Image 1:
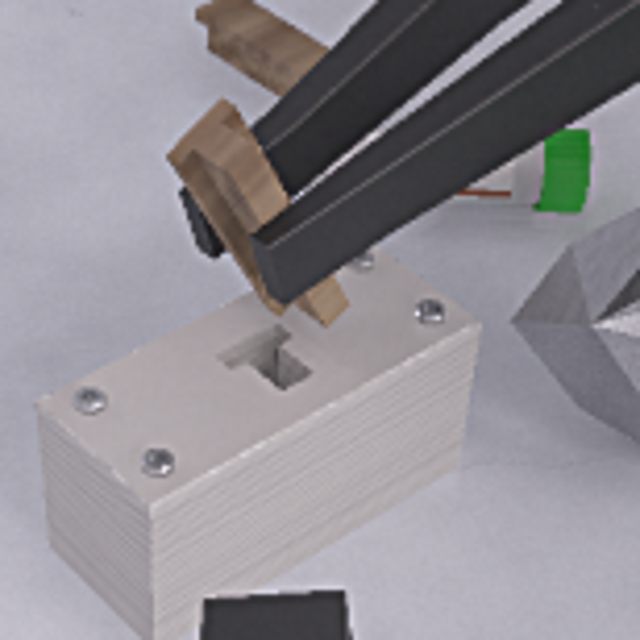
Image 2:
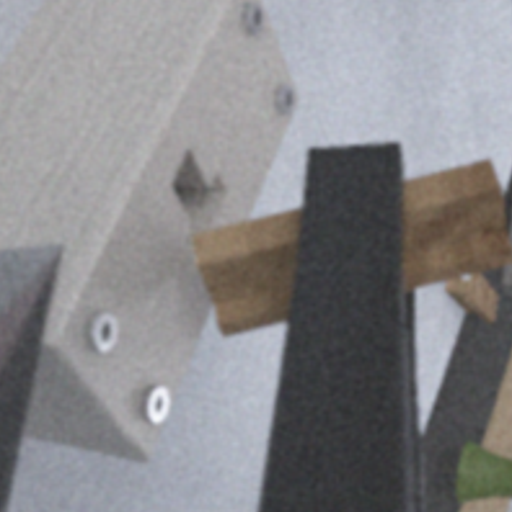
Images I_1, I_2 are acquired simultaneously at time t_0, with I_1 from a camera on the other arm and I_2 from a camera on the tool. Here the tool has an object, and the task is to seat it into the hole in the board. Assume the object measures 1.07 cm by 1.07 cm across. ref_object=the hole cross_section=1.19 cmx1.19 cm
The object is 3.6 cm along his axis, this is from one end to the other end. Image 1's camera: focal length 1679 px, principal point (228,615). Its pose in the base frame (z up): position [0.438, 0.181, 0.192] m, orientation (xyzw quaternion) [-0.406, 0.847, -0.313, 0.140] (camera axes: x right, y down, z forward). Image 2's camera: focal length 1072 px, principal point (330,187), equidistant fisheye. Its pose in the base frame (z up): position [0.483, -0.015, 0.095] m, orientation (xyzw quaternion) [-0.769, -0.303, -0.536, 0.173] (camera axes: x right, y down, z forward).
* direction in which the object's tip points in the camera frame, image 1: [0.38, 0.39, 0.84]
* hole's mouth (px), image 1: (271,360)
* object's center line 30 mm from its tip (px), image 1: (236,172)
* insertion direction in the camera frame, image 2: [-0.93, -0.06, 0.37]

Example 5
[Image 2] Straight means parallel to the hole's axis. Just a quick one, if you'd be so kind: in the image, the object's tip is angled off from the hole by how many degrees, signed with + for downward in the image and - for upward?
+19°
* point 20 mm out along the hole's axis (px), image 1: (277,247)
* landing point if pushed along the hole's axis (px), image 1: (313,323)
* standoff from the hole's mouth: 4.4 mm
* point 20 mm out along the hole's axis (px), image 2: (346,207)

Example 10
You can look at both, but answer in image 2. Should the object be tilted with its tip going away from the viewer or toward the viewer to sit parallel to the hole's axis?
away
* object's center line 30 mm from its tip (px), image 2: (450,215)
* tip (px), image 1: (315,299)
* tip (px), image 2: (206,277)

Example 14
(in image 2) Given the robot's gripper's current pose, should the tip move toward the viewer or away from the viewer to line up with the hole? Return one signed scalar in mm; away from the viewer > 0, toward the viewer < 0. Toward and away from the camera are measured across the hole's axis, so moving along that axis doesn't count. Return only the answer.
3.9

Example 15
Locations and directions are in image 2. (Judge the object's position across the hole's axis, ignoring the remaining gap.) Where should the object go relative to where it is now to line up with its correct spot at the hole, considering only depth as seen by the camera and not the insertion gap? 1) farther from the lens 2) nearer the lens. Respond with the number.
1
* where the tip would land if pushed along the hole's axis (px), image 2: (174,274)
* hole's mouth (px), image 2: (196,197)

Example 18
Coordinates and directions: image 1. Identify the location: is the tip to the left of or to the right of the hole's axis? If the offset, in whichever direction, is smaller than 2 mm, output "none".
right

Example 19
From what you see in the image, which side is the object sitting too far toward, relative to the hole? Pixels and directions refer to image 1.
The right
